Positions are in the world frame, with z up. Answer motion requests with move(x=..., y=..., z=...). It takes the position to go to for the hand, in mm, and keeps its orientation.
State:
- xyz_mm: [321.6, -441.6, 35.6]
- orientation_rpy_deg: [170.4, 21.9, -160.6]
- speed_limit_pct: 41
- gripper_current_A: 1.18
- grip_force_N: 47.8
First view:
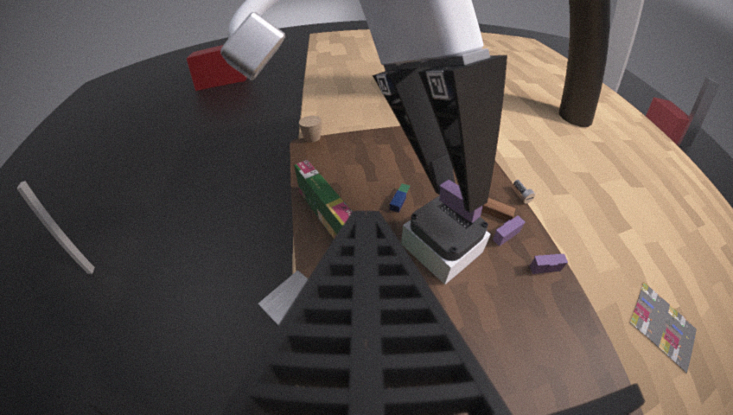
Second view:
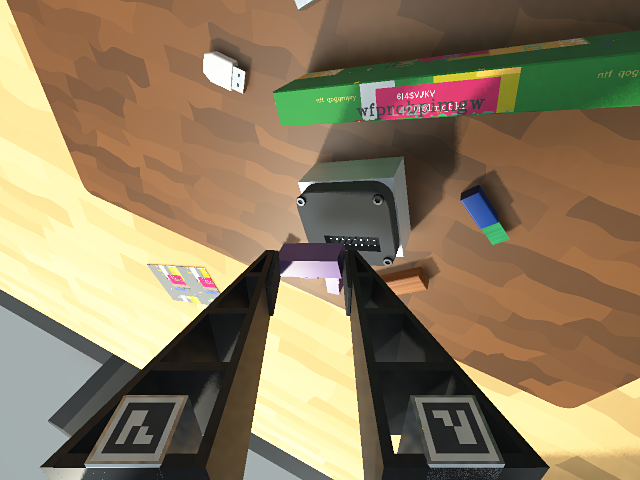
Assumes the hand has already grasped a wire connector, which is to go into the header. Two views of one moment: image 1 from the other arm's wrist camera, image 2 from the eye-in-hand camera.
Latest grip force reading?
47.8 N

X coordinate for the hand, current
321.6
